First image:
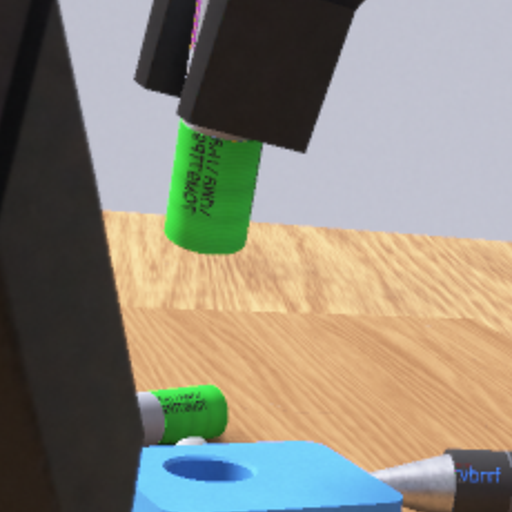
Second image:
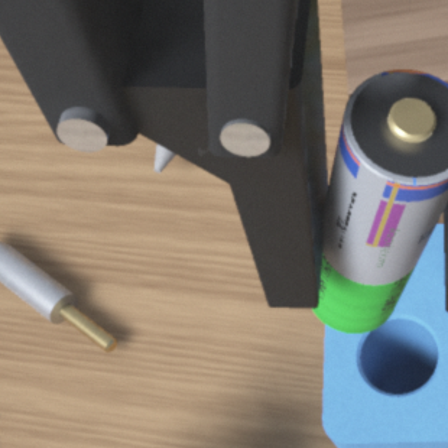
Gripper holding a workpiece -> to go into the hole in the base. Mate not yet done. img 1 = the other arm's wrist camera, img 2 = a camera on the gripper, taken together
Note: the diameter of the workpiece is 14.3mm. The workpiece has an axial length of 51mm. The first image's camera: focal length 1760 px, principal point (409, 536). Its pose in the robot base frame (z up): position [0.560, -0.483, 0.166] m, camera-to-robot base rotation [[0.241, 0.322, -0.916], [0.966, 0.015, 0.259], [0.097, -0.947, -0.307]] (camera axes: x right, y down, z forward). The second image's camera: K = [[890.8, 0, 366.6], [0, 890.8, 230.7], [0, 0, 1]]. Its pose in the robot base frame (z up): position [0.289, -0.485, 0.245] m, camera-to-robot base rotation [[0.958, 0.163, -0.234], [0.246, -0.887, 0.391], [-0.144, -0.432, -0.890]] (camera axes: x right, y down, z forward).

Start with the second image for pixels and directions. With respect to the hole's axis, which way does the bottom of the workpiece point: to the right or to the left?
left

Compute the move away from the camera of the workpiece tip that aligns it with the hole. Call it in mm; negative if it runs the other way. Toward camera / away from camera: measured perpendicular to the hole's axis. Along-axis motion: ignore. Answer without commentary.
1.6

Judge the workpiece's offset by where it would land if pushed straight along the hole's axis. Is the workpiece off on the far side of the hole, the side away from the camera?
No

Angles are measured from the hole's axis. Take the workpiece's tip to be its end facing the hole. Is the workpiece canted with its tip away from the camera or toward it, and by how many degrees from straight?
Tip away from the camera, 6.8°

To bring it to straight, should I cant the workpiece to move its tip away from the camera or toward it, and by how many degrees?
Tip toward the camera, 6.8°
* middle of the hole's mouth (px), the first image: (210, 468)
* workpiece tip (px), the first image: (204, 238)
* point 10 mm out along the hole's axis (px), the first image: (213, 414)
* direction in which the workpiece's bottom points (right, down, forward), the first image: [-0.21, 0.82, 0.53]
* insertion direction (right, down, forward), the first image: [-0.10, 0.95, 0.31]
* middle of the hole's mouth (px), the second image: (398, 354)
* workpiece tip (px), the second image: (352, 291)
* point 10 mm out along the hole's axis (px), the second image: (392, 338)
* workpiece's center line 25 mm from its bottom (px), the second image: (376, 223)
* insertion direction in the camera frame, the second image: [0.14, 0.43, 0.89]
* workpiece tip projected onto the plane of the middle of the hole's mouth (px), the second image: (385, 368)
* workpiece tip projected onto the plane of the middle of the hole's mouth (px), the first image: (190, 464)

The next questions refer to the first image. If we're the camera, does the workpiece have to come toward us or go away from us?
toward us

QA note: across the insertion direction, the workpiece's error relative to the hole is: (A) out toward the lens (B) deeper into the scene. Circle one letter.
B
